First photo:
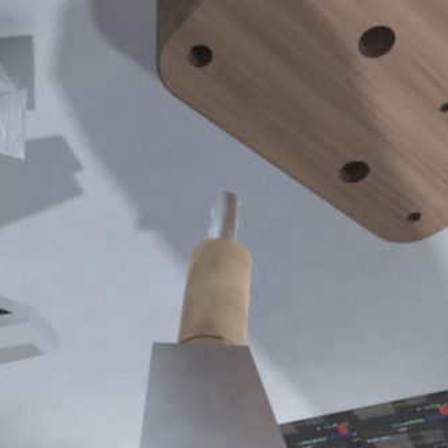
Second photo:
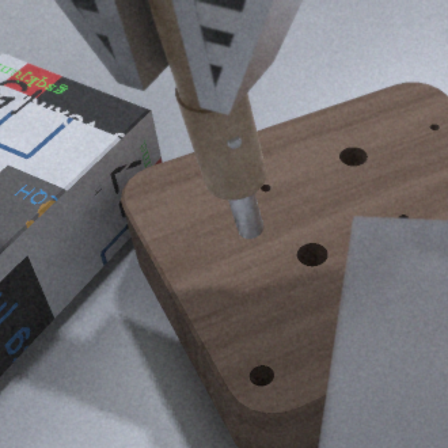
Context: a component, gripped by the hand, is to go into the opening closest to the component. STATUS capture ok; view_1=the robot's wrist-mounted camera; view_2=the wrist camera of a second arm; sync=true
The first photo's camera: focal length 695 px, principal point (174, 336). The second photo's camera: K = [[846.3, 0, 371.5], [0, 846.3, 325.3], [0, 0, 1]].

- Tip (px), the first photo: (226, 201)
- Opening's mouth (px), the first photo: (199, 56)
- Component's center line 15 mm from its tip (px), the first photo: (218, 269)
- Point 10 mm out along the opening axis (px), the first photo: (201, 89)
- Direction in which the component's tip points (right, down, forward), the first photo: [0.12, -0.80, 0.58]
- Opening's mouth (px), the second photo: (261, 375)
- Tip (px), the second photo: (251, 228)
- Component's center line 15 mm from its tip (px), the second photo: (233, 167)
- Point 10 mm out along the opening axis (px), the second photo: (258, 347)
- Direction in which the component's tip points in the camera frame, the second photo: [0.06, 0.52, 0.85]
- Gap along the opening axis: 39 mm
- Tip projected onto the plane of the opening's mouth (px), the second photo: (265, 361)
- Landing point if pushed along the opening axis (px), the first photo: (217, 52)
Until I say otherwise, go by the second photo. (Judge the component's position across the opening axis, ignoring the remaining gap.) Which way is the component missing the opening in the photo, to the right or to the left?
It's missing it to the right.
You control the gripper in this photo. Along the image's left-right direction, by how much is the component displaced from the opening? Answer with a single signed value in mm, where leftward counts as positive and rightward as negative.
-1 mm
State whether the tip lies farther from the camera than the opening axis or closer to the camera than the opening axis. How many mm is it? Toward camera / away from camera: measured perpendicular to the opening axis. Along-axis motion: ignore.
3 mm farther
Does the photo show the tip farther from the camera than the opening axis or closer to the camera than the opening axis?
Farther
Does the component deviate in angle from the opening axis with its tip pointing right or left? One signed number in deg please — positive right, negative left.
+6
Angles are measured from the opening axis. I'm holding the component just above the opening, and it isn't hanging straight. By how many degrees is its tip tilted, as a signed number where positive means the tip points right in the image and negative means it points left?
6°
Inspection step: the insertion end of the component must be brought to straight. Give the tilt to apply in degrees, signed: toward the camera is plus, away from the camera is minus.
4°
